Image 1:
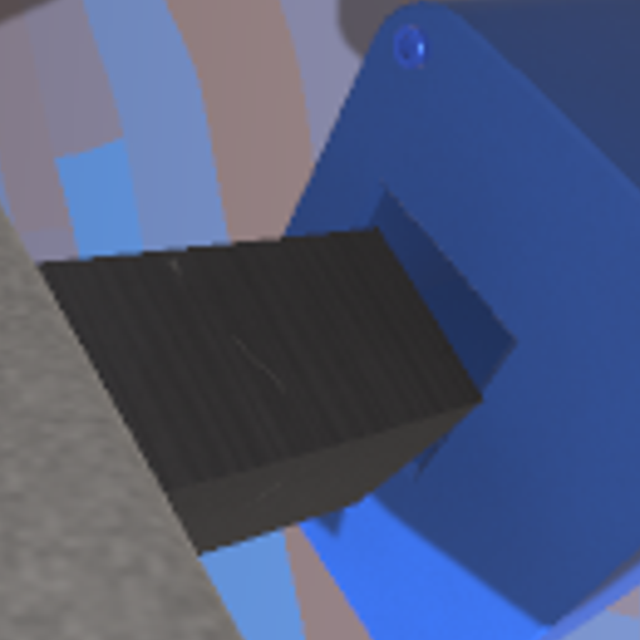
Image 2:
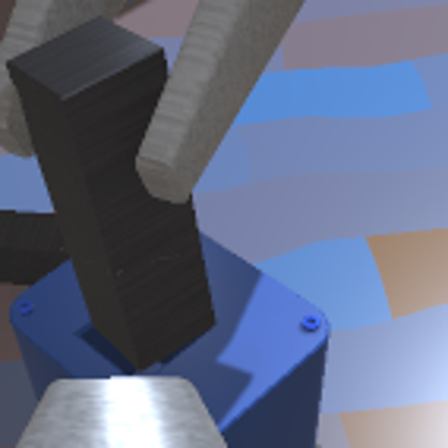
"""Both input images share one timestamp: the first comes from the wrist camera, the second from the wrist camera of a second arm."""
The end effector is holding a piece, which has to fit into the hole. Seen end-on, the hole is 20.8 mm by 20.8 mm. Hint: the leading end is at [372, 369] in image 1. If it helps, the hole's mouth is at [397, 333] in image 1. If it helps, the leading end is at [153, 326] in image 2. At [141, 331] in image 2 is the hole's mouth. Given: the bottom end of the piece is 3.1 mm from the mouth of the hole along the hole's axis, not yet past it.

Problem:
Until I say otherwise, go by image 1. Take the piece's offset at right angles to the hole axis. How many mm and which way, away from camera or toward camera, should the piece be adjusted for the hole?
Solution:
2.1 mm toward the camera.

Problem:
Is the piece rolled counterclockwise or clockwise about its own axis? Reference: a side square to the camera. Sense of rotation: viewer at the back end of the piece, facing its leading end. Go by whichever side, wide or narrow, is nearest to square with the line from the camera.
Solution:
Counterclockwise

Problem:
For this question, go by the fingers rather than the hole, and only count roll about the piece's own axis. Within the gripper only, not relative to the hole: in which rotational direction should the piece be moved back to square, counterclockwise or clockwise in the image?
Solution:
Counterclockwise

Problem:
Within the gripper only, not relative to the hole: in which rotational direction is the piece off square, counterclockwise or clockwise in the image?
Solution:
Clockwise

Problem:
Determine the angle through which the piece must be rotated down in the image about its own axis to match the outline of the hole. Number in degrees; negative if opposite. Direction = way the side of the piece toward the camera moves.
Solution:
-8

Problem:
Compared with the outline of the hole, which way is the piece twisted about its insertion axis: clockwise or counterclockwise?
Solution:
It's twisted clockwise.

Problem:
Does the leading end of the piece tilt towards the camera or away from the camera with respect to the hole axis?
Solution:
Away

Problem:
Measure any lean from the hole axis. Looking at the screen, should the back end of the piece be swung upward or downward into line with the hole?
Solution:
downward
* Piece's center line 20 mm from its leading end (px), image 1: [230, 401]
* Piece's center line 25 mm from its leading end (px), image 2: [131, 240]
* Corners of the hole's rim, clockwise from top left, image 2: [78, 333], [143, 285], [205, 329], [139, 382]
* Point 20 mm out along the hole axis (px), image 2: [133, 271]
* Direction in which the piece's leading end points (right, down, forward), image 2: [0.19, 0.66, 0.73]
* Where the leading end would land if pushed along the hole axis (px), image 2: [154, 335]
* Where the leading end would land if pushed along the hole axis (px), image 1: [392, 361]

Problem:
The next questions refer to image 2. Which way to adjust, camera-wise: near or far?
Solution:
Far.

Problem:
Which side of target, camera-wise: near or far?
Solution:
Near.

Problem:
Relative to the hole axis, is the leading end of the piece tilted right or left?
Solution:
Right

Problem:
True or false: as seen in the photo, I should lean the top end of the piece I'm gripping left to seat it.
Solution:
False
